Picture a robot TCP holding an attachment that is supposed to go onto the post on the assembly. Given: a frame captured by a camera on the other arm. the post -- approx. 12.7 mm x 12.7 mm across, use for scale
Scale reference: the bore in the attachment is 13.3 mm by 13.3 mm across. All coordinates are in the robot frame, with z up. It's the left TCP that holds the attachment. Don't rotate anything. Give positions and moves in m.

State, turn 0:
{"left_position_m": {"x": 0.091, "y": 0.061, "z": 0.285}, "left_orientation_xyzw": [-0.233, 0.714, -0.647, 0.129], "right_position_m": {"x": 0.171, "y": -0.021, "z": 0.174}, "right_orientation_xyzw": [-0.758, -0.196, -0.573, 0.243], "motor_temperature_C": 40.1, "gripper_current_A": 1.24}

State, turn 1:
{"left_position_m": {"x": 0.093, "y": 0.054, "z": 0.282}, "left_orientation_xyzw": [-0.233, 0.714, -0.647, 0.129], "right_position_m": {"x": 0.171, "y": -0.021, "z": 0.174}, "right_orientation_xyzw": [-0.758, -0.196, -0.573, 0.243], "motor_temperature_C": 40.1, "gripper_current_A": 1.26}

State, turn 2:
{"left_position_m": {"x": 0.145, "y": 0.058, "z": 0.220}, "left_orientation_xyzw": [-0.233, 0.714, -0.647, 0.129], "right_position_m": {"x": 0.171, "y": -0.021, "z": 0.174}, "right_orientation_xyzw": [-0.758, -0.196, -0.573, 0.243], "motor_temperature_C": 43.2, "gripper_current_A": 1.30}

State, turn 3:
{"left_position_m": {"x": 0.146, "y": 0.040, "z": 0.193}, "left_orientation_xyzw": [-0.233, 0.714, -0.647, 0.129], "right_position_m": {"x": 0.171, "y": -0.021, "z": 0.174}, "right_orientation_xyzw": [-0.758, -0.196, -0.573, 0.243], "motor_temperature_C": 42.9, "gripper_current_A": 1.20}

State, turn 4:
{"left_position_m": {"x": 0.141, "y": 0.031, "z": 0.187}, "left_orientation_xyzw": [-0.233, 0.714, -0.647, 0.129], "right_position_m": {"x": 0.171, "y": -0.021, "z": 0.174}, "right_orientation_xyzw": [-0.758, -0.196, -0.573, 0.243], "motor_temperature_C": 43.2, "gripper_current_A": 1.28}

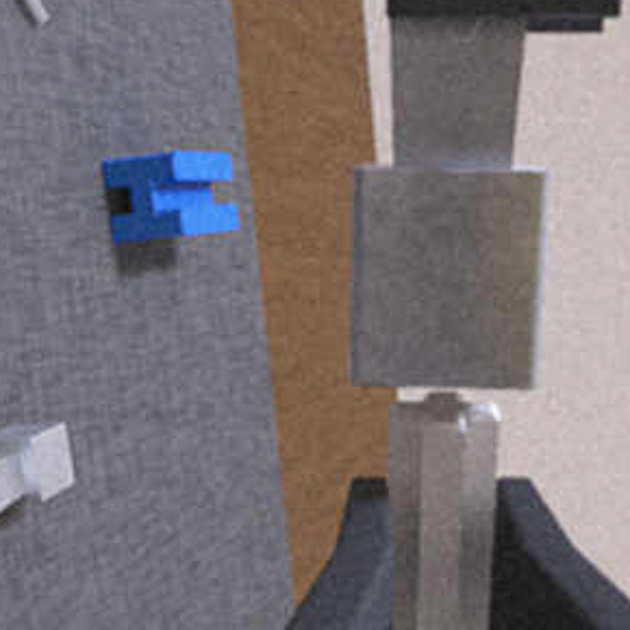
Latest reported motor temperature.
43.2 C

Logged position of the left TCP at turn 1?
{"x": 0.093, "y": 0.054, "z": 0.282}
